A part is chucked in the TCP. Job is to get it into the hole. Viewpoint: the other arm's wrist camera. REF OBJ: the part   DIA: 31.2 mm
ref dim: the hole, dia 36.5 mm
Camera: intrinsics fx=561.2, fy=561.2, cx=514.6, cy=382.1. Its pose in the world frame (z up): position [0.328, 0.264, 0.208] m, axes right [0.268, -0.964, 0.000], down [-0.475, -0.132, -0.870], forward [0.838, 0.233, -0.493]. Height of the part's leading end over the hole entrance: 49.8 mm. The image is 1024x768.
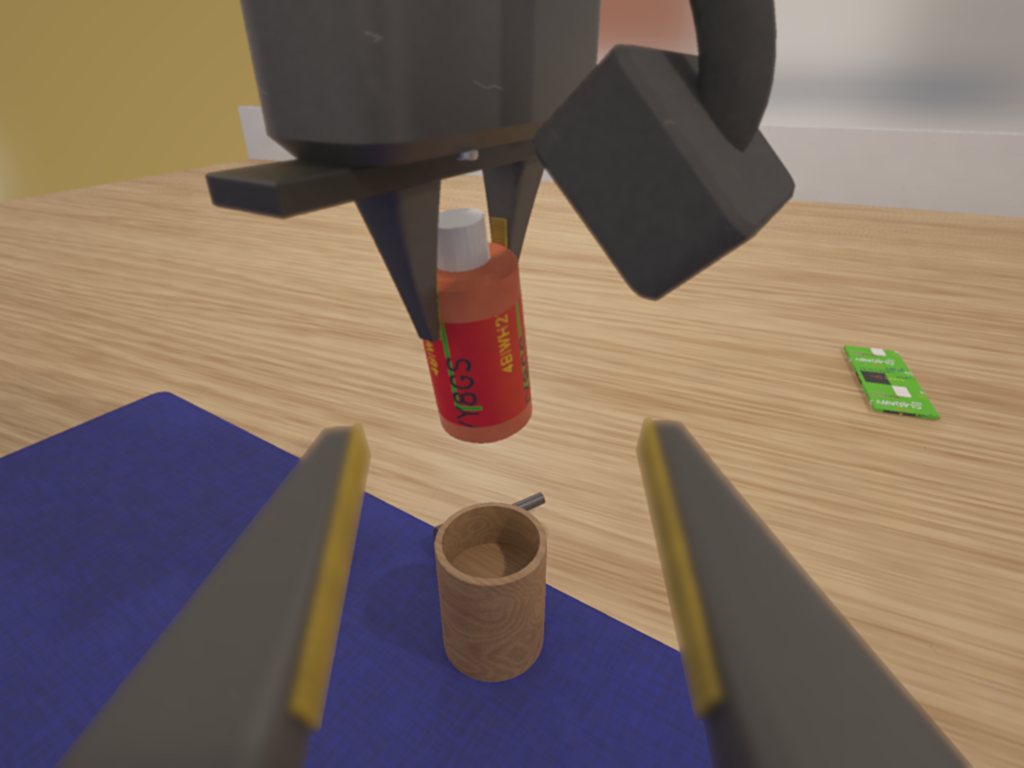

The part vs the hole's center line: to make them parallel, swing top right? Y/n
yes
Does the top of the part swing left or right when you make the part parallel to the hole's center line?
right
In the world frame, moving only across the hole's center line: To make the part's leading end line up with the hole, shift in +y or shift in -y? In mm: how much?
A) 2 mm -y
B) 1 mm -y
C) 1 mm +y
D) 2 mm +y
A
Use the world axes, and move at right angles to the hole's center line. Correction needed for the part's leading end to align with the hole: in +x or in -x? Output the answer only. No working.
-x
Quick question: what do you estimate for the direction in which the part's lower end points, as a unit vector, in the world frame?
[0.12, -0.06, -0.99]
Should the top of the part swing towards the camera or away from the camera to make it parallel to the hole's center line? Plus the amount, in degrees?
away, 5.5°
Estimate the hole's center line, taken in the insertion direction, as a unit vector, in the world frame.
[0.00, 0.00, -1.00]
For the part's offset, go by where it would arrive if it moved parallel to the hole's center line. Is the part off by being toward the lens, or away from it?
Away from the lens, 7 mm.
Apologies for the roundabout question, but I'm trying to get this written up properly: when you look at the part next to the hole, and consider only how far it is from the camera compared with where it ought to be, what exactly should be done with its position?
Move it closer to the camera
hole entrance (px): [491, 539]
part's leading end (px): [487, 416]
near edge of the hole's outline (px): [492, 578]
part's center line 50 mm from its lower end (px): [465, 281]
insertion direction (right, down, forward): [0.00, 0.87, 0.49]
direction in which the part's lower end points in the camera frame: [0.09, 0.81, 0.58]
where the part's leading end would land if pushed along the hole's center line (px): [490, 526]
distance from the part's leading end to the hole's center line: 7 mm
